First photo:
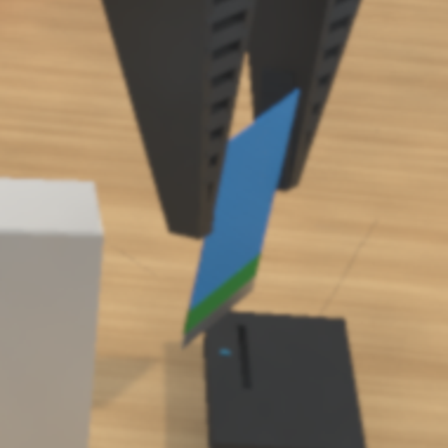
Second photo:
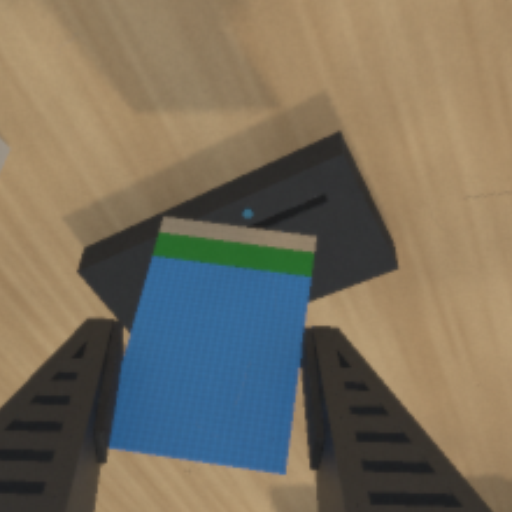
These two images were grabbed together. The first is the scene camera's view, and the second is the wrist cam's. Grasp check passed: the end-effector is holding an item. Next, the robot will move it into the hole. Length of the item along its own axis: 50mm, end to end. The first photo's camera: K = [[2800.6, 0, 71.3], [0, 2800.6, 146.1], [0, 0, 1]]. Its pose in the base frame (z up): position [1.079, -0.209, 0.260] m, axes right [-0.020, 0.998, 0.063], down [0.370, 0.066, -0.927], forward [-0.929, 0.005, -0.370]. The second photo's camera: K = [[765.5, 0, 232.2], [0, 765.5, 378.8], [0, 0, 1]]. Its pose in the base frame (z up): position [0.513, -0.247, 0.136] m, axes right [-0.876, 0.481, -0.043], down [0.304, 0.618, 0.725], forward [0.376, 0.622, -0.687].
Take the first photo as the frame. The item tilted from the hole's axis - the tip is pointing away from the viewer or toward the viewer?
Away
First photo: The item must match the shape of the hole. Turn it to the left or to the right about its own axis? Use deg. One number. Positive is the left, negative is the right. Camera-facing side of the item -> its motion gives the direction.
-31
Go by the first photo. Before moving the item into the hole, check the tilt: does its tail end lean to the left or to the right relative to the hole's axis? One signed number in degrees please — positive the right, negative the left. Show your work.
Tip at (216, 319)
30 mm back along its center line: (243, 199)
If it were straight, that would be at (228, 184)
The difference has a component of 16.4 px to the right
At about 4.99 px/mm, that's 16.4 / 4.99 = 3.3 mm
Its tail end leans asin(3.3 / 30) = 6° that way, so its tip points to the left
So: 6
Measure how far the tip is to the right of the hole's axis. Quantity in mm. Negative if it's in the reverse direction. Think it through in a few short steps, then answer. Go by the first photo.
Tip at (216, 319), hole at (243, 355)
Gap along the axis ≈ 7.8 mm
Pushed straight in, it lands at (213, 353)
Its miss has a component of 30.5 px to the left
Scale that way ≈ 4.85 px/mm
Offset = 30.5 / 4.85 = 6.3 mm
So: -6.3
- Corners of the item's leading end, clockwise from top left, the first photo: (180, 347), (249, 291), (251, 292), (182, 349)
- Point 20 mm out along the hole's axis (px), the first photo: (252, 266)
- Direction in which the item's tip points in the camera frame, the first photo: [-0.15, 0.83, 0.53]
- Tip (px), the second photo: (239, 227)
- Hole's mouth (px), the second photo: (257, 227)
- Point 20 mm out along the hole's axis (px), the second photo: (254, 292)
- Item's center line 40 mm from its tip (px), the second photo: (202, 406)
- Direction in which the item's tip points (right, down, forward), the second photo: [0.15, -0.82, 0.54]
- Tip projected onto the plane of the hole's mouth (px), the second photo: (241, 204)
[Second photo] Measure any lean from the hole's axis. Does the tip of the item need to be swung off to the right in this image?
No.
